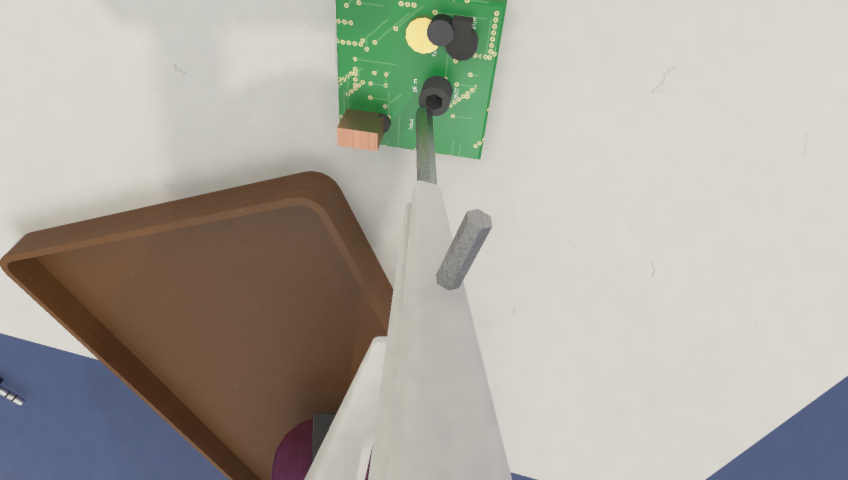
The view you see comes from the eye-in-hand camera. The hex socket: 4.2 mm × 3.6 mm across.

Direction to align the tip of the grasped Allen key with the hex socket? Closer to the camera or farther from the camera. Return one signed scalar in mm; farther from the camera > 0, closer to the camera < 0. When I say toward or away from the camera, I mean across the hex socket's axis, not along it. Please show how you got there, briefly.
Tip at [423, 112], hex socket at [434, 102]
Gap along the axis ≈ 1.5 mm
Pushed straight in, it lands at [424, 109]
Its miss has a component of 10.0 px farther from the camera
Scale that way ≈ 3.97 px/mm
Offset = 10.0 / 3.97 = 2.5 mm
Final answer: -2.5
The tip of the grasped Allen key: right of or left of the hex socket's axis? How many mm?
left, 1.5 mm
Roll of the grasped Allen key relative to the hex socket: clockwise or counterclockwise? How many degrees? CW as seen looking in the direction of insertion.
clockwise, 13°
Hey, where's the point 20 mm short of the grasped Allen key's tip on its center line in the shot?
[426, 167]
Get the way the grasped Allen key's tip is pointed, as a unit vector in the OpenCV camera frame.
[-0.01, -0.70, 0.71]
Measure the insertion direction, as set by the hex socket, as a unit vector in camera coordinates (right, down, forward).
[0.17, -0.66, 0.73]
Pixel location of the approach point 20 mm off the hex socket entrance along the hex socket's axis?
[419, 151]
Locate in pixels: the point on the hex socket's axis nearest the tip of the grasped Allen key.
[433, 105]
